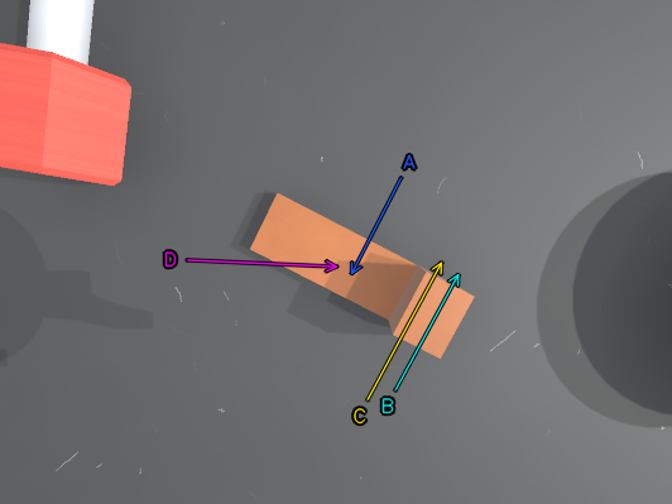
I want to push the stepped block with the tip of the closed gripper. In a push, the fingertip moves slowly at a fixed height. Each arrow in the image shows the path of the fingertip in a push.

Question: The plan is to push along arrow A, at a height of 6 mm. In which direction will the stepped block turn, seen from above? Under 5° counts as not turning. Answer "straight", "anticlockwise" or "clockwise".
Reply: anticlockwise

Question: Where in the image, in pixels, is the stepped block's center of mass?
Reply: (384, 284)

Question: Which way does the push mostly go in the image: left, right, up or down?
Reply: down
